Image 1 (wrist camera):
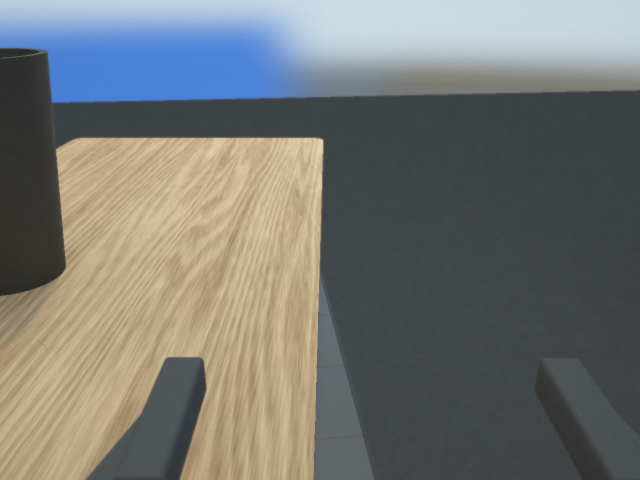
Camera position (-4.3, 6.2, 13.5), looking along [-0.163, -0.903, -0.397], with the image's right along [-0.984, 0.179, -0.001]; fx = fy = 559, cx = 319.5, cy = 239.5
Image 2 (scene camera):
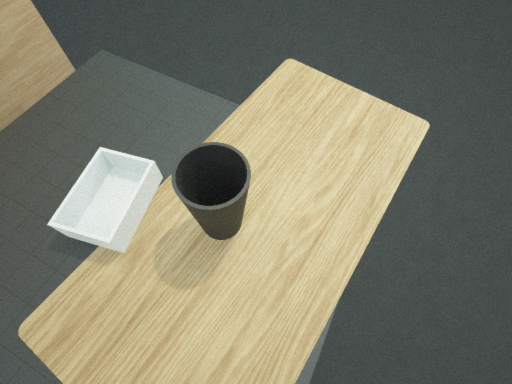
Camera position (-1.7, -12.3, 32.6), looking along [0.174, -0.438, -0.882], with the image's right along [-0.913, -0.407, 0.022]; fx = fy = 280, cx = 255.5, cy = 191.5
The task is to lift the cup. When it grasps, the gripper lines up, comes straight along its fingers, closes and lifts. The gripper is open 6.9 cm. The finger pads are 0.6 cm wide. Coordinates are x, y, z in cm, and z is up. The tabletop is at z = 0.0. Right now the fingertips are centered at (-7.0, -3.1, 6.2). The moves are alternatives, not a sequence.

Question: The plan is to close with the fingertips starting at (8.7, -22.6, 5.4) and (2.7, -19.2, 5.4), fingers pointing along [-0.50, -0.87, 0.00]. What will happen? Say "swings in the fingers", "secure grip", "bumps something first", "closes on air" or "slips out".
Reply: bumps something first

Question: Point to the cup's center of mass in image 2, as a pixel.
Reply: (217, 201)

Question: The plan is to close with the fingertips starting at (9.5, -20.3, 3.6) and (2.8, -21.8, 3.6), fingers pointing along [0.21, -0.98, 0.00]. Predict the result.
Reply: It slips out as the fingers close.

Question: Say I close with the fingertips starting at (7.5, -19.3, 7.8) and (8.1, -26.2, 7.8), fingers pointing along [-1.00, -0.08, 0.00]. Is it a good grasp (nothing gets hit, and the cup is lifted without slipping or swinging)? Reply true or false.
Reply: true

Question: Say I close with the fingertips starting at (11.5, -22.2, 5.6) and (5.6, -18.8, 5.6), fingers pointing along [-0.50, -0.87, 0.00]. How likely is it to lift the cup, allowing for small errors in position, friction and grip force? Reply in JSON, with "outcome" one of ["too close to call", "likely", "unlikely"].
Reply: {"outcome": "unlikely"}
